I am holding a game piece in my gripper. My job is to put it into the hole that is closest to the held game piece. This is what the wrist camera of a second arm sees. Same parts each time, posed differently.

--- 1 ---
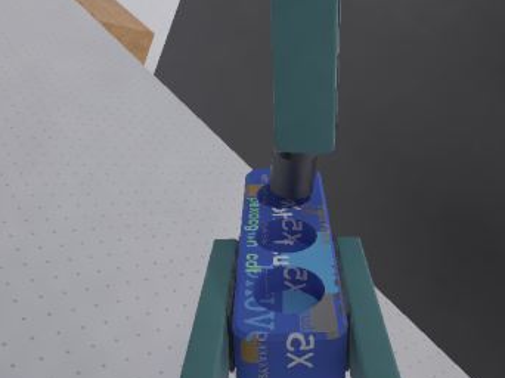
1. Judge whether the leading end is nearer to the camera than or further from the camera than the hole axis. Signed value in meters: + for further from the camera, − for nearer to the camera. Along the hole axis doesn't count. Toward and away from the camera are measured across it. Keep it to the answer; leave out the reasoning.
-0.0003
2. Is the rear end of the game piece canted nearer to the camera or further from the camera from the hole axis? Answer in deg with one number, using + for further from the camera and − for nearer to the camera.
-1
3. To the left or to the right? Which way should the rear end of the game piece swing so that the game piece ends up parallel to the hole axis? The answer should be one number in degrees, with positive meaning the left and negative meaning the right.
6
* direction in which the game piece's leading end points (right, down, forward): [-0.08, 0.90, 0.43]
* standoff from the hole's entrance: 0.0019 m

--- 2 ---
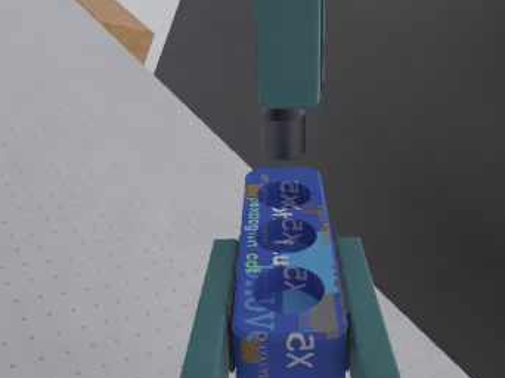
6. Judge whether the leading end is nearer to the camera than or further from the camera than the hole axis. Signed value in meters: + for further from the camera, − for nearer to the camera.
0.0044
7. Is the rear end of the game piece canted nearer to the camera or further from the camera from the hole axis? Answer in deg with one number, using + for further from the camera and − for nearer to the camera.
-2
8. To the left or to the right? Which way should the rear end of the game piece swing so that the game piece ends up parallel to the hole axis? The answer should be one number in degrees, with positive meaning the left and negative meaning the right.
0
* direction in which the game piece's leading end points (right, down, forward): [0.04, 0.89, 0.45]
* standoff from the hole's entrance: 0.0120 m

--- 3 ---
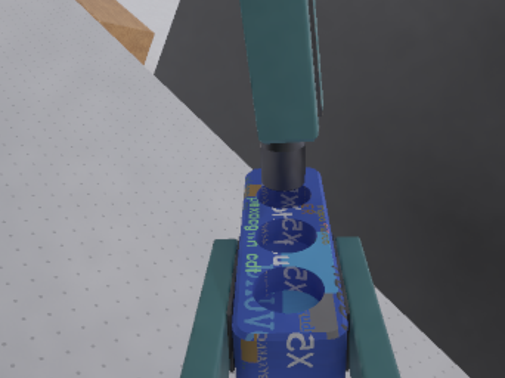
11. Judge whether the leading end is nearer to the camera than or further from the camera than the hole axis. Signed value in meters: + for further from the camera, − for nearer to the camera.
0.0000
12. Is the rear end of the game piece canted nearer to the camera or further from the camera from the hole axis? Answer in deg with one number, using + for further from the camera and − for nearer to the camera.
0
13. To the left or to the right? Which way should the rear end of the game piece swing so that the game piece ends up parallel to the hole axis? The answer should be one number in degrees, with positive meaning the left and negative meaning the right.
0
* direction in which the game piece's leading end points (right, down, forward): [0.03, 0.91, 0.42]
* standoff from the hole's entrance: 0.0043 m

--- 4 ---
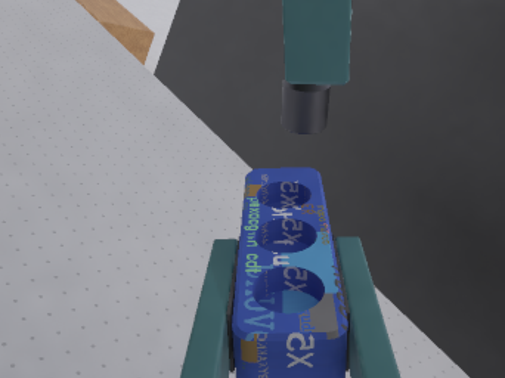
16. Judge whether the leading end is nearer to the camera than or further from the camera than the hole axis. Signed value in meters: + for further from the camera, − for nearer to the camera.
-0.0006
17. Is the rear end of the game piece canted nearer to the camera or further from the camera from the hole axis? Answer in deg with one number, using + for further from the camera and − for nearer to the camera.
-4
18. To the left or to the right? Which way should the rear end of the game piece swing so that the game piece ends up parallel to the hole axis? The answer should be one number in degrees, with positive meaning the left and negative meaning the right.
4
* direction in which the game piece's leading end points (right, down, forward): [-0.04, 0.88, 0.48]
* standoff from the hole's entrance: 0.0221 m

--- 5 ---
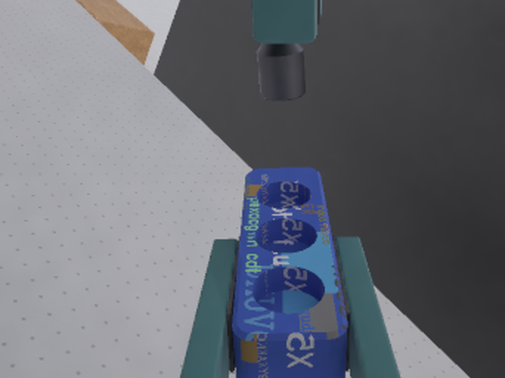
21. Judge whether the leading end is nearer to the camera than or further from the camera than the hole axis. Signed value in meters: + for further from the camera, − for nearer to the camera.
0.0047
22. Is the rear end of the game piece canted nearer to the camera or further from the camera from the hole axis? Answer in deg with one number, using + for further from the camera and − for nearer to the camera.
1
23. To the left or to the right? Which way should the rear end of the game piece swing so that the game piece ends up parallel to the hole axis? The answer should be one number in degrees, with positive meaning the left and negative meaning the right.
-3
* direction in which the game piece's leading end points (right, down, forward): [0.08, 0.91, 0.40]
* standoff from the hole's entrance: 0.0292 m

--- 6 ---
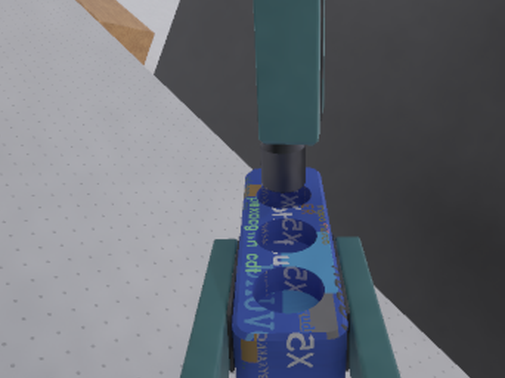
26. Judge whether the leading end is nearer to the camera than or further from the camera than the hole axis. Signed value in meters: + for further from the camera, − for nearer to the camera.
0.0000
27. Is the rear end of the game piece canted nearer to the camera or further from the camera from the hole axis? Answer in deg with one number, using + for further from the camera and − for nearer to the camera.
0
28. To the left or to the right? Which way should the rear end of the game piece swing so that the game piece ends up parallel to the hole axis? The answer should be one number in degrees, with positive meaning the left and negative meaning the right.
0
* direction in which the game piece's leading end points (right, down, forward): [0.03, 0.91, 0.42]
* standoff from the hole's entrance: 0.0037 m

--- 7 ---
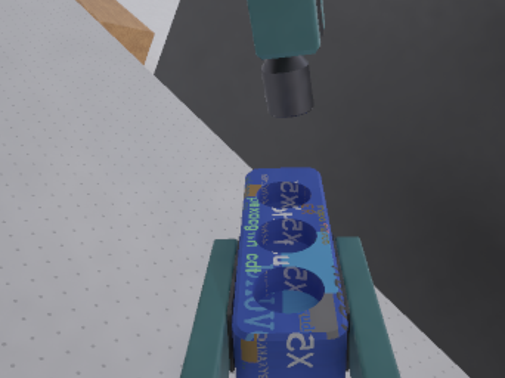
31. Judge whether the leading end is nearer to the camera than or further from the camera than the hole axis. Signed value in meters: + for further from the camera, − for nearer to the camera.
-0.0005
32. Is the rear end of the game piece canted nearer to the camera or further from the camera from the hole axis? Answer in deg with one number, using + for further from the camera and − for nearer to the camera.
1
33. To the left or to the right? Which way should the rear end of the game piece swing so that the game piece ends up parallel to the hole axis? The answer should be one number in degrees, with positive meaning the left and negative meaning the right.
-7
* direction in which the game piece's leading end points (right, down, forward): [0.15, 0.90, 0.40]
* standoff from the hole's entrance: 0.0265 m
